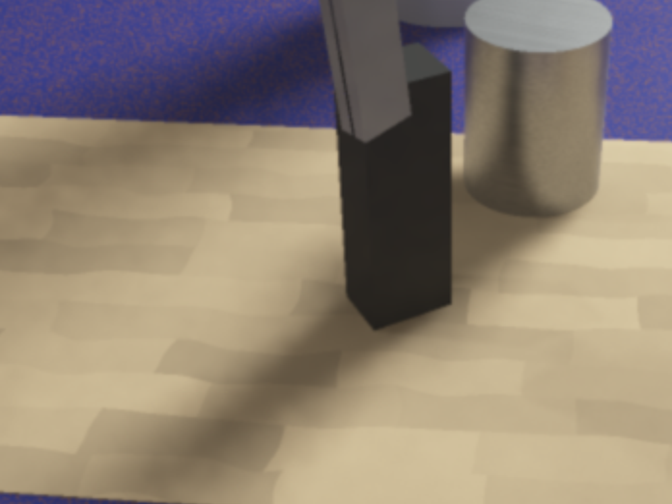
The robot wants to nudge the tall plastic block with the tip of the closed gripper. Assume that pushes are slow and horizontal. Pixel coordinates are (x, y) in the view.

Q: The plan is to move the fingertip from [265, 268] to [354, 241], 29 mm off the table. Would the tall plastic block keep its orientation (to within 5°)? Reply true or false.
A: false
